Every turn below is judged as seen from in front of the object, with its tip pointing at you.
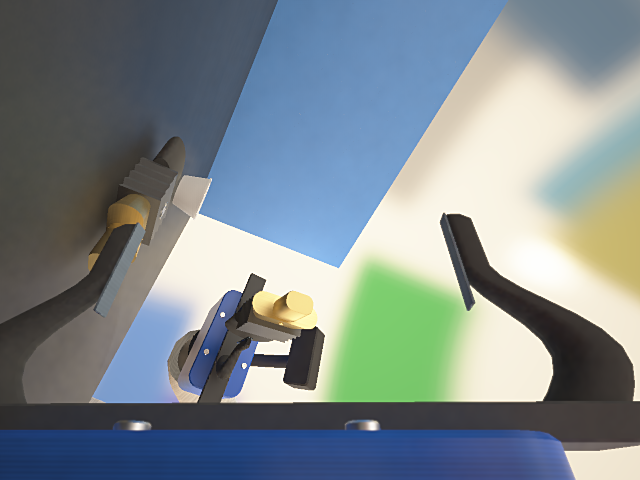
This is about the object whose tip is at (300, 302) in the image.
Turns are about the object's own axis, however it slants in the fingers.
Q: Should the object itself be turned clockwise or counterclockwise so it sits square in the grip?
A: Clockwise
